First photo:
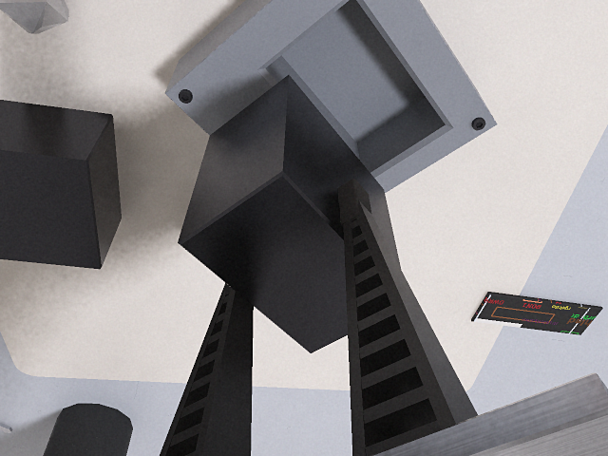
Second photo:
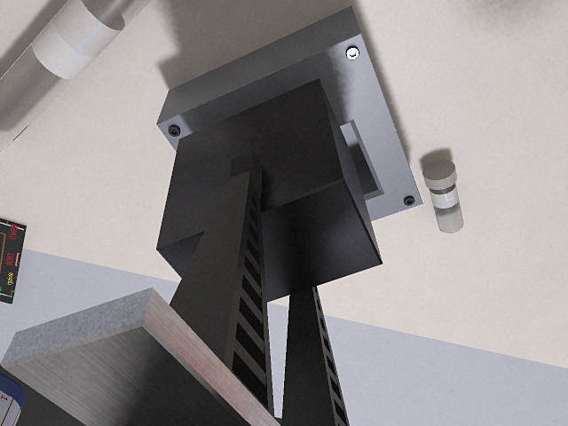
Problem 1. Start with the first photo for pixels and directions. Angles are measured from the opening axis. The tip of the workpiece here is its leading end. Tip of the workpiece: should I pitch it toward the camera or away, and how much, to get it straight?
Toward, 2°

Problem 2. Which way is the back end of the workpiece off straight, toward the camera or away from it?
Toward the camera, by 2°.

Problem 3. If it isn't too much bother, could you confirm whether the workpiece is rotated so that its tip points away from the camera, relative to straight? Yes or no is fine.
Yes

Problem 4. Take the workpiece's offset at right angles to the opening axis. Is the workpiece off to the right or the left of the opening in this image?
The left

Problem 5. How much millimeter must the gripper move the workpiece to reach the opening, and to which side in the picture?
24.3 mm to the right

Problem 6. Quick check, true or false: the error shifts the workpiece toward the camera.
False
